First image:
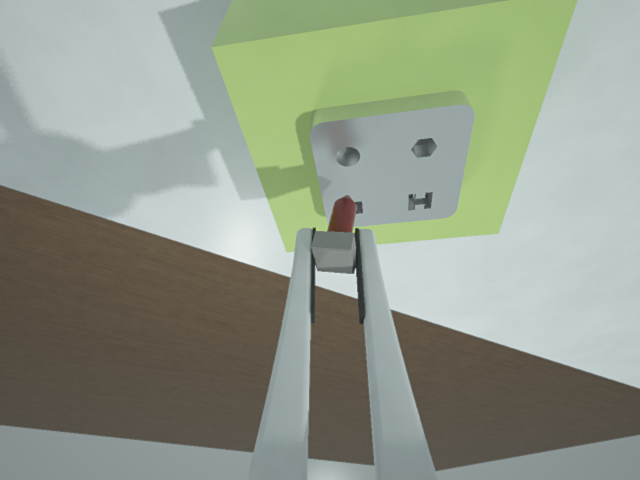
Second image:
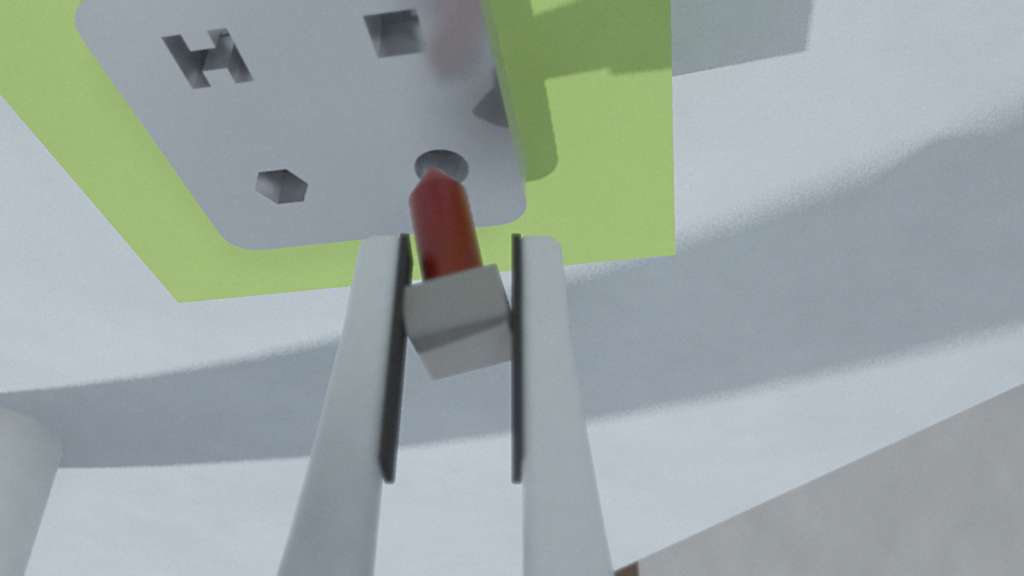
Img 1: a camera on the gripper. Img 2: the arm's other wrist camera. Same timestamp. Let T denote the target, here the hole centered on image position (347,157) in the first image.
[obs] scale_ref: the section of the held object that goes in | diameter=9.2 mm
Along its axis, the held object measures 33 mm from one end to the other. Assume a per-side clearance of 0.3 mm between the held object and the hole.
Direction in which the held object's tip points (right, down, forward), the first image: [0.20, -0.74, 0.64]
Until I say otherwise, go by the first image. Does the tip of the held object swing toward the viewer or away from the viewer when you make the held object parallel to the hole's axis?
Toward
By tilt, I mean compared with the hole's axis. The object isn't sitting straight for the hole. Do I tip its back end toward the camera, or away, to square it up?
Away
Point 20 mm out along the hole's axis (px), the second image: [436, 260]
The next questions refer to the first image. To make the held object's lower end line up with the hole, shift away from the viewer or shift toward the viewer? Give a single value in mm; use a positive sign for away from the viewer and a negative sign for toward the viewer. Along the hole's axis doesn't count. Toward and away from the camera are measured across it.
-11
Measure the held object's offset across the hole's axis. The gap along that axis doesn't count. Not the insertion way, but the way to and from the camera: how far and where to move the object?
11 mm closer to the camera
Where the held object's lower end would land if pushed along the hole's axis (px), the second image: [436, 122]
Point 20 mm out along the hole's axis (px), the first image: [350, 192]
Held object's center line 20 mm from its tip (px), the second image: [453, 274]
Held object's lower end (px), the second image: [433, 172]
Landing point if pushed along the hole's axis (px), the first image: [346, 178]
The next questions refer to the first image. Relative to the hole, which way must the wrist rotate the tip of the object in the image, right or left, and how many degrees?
Left, 11 degrees
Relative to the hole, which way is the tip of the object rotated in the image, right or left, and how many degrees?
Right, 11 degrees
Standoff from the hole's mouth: 11 mm
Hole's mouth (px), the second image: [441, 168]
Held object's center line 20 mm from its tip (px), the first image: [339, 234]
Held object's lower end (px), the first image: [347, 197]
